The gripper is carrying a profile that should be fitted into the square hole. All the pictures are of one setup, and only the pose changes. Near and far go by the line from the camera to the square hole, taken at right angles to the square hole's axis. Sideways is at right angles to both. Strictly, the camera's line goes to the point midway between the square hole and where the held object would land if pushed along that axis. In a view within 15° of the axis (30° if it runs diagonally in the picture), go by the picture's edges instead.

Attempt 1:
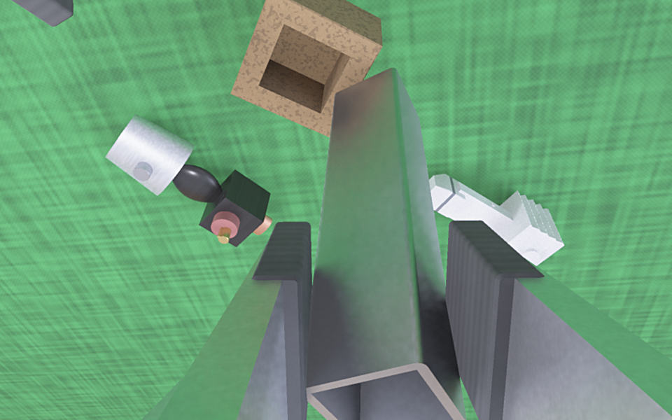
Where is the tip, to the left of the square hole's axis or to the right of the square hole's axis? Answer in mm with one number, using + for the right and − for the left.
22.9
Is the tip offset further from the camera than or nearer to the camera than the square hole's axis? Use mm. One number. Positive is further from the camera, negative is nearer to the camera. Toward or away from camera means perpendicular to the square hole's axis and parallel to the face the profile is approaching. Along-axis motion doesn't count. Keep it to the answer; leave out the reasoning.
8.5
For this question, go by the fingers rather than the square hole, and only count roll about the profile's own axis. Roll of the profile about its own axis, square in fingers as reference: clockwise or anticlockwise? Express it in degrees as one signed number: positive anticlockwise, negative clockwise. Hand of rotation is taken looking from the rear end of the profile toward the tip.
27
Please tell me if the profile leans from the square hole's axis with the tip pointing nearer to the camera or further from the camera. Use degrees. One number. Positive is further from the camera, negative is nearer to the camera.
0
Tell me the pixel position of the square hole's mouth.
(303, 71)
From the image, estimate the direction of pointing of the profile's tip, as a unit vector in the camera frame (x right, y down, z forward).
[0.05, -0.65, 0.76]
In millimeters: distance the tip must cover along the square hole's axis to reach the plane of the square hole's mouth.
2.6 mm

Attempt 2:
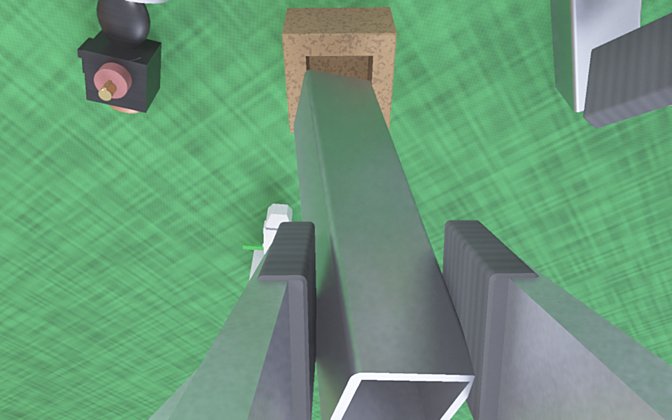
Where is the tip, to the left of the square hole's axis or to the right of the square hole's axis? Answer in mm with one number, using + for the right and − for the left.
-2.5
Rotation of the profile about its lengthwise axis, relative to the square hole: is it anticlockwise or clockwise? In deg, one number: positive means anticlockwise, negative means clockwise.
-14
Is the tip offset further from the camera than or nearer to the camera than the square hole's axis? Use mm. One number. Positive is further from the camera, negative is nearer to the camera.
-0.2
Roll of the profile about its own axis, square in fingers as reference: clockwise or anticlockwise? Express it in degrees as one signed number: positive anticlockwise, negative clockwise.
-14
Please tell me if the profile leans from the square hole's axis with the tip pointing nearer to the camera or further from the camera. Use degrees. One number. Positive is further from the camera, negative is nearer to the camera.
0
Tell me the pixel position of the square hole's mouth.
(339, 86)
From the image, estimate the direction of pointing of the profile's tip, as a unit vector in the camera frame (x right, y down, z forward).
[-0.12, -0.65, 0.75]
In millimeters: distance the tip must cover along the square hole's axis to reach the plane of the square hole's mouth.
12.3 mm

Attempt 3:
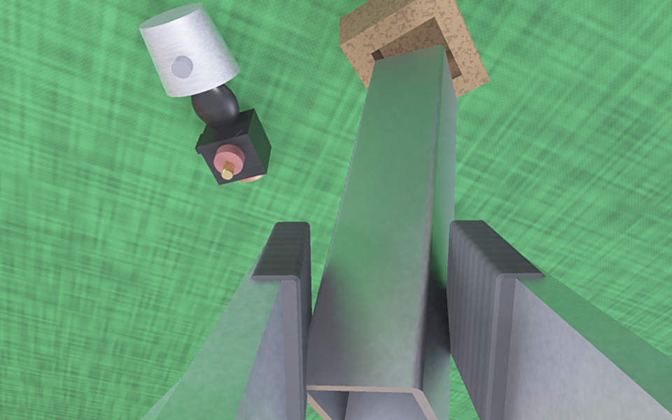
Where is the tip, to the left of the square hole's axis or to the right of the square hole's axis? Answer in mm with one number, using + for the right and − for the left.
-1.8
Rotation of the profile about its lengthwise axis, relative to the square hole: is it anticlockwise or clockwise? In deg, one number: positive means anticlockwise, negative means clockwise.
-11
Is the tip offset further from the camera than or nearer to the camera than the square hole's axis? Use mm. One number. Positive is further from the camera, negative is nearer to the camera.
0.5
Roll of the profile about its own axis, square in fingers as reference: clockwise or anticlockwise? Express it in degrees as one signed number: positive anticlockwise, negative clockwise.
21
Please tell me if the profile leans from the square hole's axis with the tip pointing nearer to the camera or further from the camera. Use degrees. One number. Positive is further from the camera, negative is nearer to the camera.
-3
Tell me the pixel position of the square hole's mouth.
(417, 64)
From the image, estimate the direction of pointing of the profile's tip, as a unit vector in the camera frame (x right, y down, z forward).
[0.18, -0.73, 0.66]
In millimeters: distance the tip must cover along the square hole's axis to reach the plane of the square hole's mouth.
10.6 mm

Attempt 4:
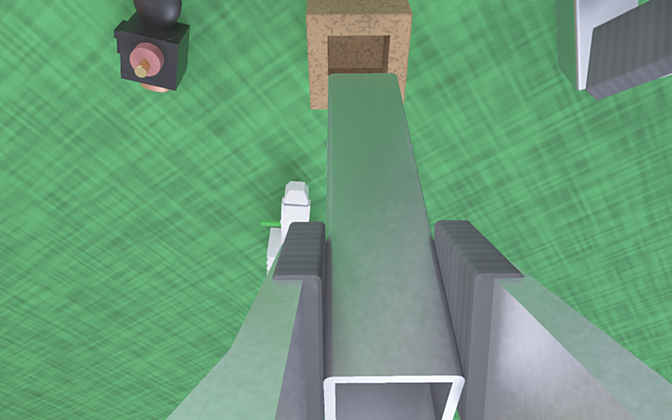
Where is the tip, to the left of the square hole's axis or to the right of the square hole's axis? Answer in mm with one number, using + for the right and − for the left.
0.0
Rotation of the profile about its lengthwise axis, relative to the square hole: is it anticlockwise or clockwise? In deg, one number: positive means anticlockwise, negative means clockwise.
0
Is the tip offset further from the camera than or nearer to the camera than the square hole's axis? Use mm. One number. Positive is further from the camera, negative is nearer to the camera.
0.0
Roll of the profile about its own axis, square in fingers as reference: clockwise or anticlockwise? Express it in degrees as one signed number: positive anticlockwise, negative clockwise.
0
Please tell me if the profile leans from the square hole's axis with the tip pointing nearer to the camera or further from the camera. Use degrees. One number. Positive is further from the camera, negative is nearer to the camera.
0
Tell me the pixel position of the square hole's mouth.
(358, 65)
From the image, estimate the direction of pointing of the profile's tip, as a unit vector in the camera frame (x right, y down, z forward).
[-0.01, -0.66, 0.75]
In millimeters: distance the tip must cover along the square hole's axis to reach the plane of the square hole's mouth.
27.1 mm

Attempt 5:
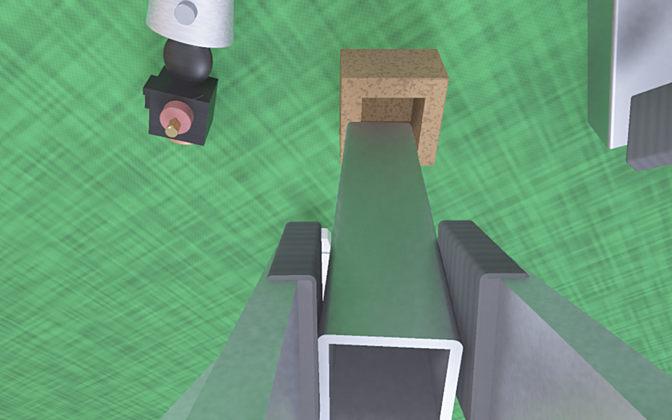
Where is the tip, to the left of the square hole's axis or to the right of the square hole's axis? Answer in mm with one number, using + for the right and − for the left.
-5.7
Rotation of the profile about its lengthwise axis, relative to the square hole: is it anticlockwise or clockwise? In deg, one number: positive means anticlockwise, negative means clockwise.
1
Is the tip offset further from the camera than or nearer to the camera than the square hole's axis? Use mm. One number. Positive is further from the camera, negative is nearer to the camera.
0.2
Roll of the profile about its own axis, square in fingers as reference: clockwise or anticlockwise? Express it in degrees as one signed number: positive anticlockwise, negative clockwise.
0
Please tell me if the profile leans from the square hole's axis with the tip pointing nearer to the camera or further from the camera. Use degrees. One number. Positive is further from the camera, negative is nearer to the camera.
14
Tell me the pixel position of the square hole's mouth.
(391, 125)
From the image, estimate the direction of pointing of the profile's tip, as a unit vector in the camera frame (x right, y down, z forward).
[0.06, -0.47, 0.88]
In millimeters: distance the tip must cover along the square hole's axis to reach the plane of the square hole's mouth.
14.1 mm

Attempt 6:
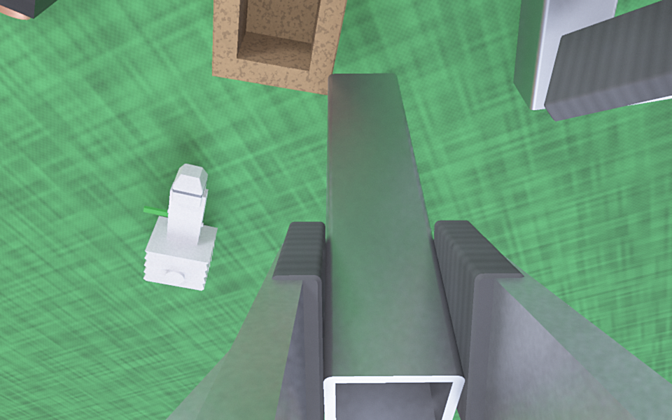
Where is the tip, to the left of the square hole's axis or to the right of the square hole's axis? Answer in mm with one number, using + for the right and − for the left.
24.8
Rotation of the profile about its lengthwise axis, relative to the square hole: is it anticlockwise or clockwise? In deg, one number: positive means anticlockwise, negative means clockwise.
11
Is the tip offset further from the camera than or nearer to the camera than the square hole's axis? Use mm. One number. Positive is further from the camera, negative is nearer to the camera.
21.3
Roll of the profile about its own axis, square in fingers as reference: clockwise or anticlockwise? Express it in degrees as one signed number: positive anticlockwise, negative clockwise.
0
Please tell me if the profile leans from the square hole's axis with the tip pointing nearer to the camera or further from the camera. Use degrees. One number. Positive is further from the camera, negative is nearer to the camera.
0
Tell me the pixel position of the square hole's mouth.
(277, 29)
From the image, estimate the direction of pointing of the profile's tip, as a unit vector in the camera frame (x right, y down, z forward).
[-0.01, -0.66, 0.75]
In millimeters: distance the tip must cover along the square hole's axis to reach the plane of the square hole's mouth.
0.3 mm

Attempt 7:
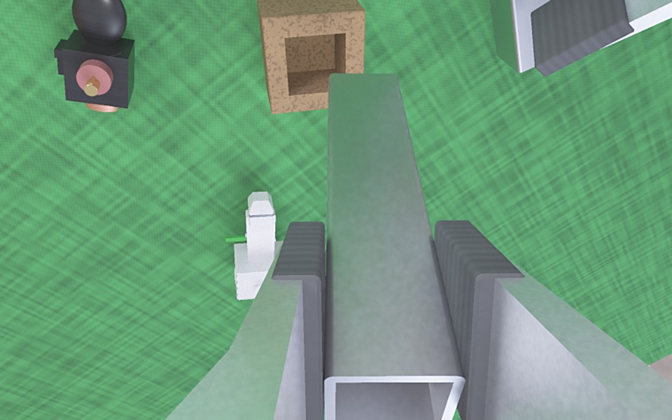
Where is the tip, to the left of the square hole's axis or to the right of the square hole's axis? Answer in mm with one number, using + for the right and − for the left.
7.6
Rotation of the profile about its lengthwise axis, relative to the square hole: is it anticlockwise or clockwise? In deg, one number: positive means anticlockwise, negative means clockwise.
-1
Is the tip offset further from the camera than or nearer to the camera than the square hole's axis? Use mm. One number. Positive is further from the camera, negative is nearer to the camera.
3.9
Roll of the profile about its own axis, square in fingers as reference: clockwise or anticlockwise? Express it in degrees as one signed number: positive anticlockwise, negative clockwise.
-1
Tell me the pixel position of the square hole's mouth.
(316, 65)
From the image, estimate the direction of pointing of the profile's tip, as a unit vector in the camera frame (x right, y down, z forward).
[-0.01, -0.66, 0.75]
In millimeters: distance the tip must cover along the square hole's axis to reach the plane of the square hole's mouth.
30.7 mm

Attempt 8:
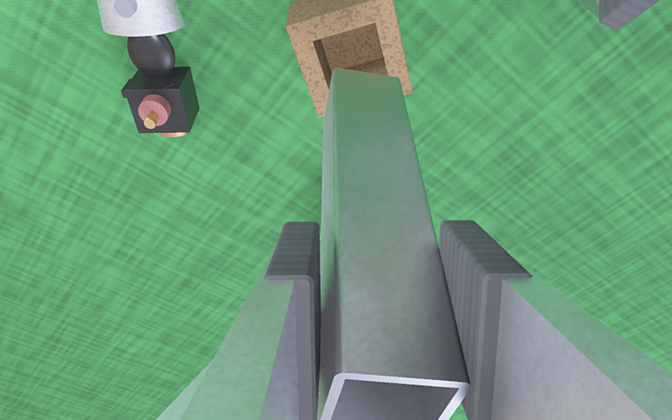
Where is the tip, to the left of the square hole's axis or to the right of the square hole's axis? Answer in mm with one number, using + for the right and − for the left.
1.6
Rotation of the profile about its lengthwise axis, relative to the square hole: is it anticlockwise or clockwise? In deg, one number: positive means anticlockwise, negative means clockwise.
-26
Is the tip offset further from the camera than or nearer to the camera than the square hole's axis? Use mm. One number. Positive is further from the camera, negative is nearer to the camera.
3.6
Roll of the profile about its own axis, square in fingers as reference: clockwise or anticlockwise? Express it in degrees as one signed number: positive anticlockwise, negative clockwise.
-10
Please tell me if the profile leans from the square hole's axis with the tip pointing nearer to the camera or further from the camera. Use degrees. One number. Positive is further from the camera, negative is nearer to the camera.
-1
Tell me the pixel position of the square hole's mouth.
(352, 61)
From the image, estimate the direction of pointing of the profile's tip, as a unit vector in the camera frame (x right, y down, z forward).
[-0.01, -0.67, 0.75]
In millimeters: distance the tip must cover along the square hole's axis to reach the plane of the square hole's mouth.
21.3 mm
